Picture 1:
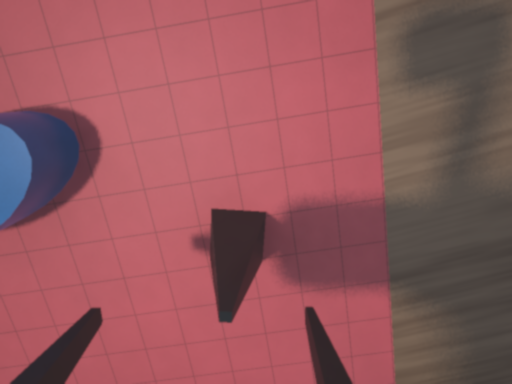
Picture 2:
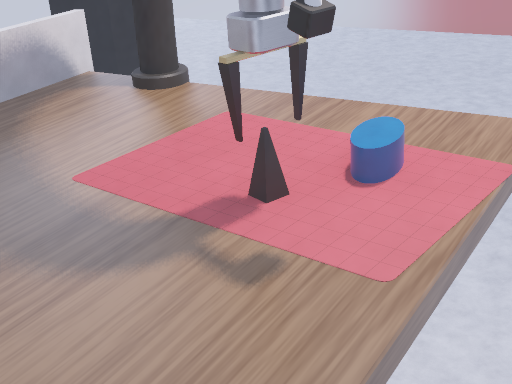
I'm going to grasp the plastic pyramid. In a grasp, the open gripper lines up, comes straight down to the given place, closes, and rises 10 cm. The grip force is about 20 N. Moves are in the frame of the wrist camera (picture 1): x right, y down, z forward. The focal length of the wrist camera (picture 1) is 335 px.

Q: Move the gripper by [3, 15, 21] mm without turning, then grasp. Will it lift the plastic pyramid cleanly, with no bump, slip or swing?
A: No.

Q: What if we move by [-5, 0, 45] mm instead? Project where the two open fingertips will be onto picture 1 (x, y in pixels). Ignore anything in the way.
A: [134, 281] and [282, 280]

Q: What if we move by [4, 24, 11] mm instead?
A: [123, 363] and [310, 363]

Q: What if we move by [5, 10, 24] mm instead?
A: [138, 317] and [309, 316]

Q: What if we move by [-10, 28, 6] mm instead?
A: [84, 381] and [277, 381]

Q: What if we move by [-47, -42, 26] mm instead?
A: [22, 198] and [189, 197]
